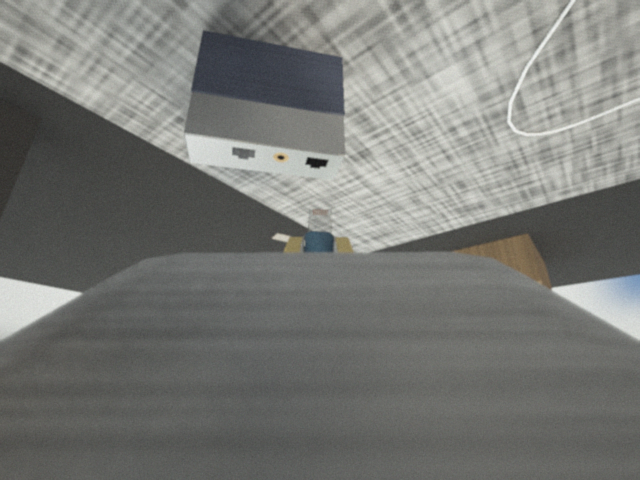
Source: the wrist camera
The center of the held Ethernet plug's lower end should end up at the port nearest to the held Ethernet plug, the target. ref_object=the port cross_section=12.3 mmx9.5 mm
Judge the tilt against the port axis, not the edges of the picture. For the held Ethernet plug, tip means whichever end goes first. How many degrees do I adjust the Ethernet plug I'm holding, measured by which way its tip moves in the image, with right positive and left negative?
-2.3°
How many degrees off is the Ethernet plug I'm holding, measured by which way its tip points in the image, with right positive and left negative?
2.3°
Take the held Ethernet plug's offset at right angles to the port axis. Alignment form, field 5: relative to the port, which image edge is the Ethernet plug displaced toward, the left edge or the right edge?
Right edge
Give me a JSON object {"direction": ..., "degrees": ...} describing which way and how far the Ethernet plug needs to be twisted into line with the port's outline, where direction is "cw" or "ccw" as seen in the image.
{"direction": "cw", "degrees": 12.3}
